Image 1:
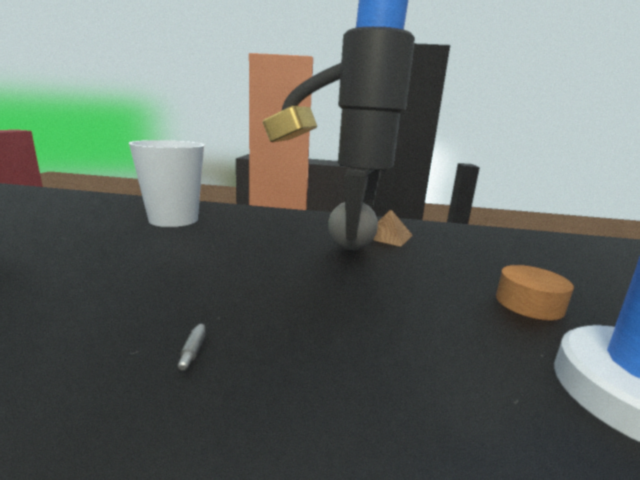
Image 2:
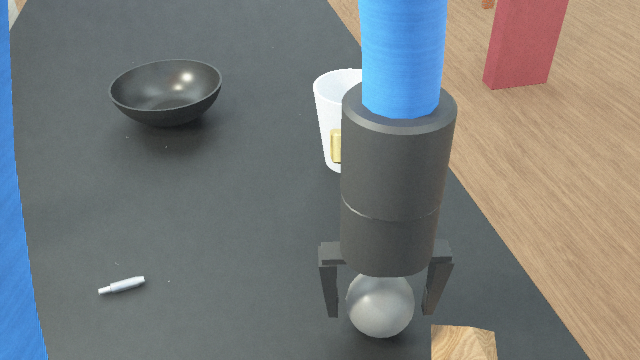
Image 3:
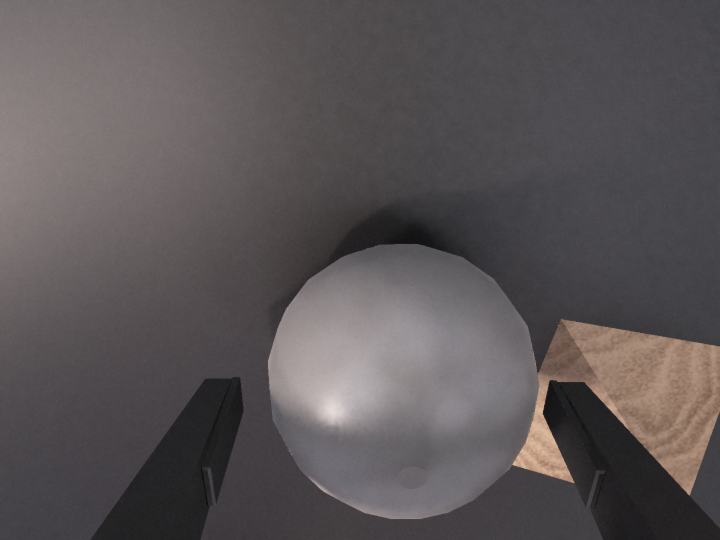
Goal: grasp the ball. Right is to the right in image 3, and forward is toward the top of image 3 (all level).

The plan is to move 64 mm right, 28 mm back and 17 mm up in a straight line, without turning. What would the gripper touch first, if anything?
The ball
